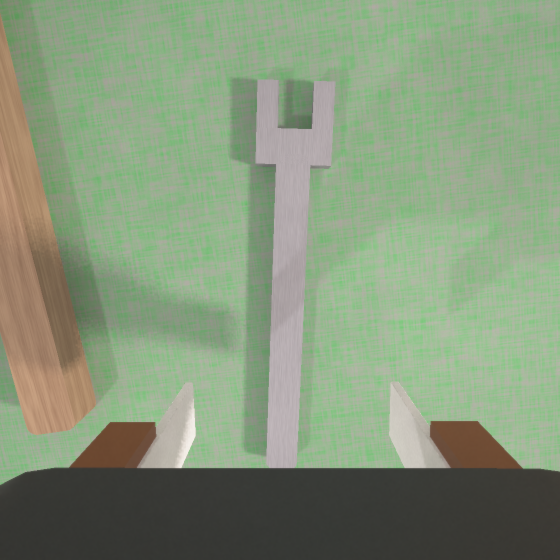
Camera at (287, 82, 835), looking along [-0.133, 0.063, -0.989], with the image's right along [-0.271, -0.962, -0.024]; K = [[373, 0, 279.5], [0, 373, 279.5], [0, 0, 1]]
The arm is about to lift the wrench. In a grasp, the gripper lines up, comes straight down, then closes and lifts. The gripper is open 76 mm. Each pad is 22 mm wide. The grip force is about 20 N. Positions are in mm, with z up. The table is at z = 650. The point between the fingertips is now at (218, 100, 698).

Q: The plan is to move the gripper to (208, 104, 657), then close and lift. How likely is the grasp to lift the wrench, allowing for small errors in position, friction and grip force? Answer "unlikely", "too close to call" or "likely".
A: too close to call
